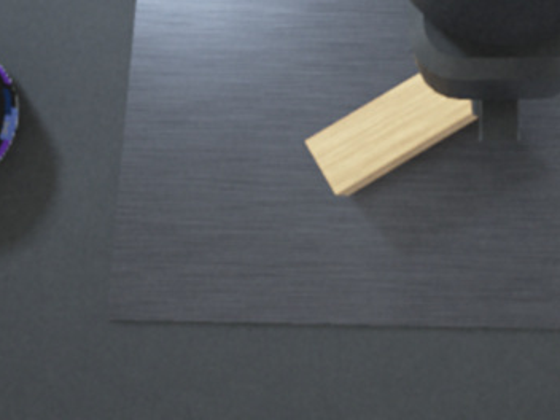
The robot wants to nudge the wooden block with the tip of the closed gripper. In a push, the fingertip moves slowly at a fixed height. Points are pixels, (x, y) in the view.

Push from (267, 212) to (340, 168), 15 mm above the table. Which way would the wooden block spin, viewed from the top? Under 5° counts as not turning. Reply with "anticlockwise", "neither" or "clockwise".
neither
